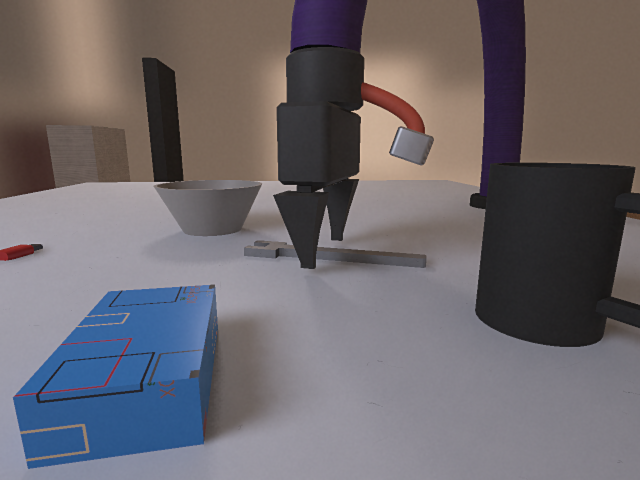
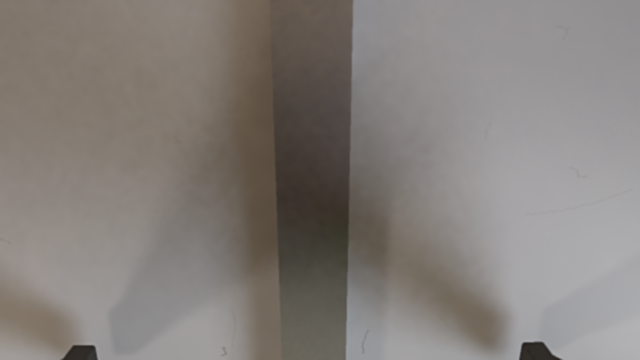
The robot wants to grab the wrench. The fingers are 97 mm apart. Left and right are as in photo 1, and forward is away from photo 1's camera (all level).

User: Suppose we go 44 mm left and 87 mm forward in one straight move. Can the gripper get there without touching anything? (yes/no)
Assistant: no
